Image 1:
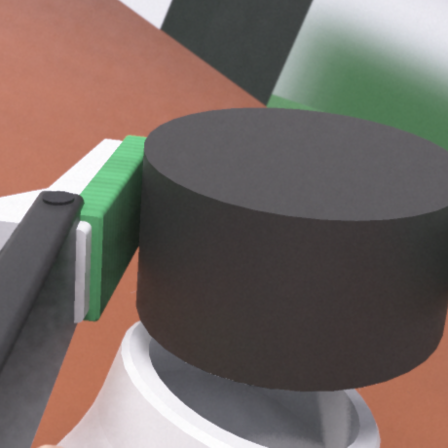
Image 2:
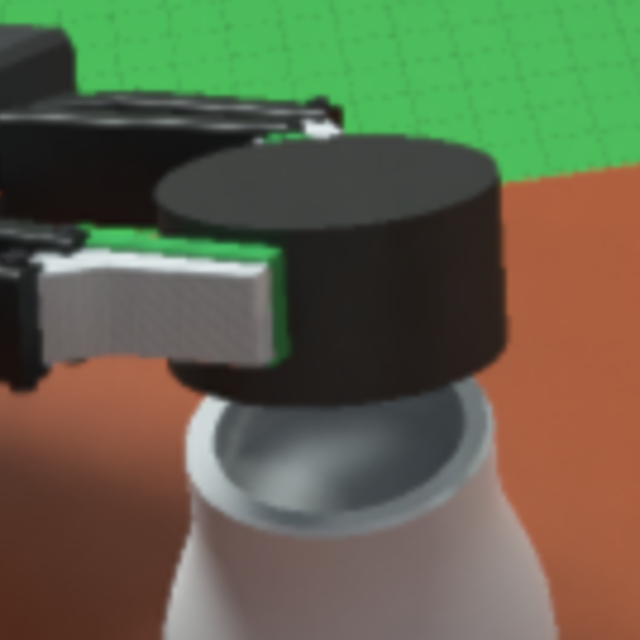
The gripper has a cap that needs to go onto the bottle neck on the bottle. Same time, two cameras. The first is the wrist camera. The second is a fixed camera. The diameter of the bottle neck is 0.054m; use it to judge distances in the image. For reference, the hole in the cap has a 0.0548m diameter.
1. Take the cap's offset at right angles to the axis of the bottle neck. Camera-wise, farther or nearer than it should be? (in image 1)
Farther

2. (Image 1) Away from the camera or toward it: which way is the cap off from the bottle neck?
away

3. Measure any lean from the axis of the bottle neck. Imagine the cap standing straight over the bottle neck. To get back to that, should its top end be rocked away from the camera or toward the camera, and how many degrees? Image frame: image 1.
Away from the camera, 10 degrees.

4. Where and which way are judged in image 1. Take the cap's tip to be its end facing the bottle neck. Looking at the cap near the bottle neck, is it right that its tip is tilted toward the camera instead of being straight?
No

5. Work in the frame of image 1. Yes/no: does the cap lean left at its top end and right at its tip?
yes
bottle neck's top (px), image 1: (257, 381)
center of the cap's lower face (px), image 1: (292, 302)
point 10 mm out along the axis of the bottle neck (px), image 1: (277, 337)
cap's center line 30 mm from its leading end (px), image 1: (309, 156)
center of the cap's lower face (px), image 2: (338, 350)
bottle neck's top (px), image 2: (339, 428)
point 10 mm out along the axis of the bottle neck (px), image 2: (334, 382)
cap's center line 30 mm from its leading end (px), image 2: (328, 181)
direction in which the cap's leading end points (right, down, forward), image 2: [0.05, 0.99, 0.11]
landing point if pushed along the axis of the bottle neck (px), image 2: (345, 430)
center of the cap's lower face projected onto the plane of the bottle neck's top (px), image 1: (257, 378)

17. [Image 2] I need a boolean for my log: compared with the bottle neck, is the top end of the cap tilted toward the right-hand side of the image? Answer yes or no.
yes

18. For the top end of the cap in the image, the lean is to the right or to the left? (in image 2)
right
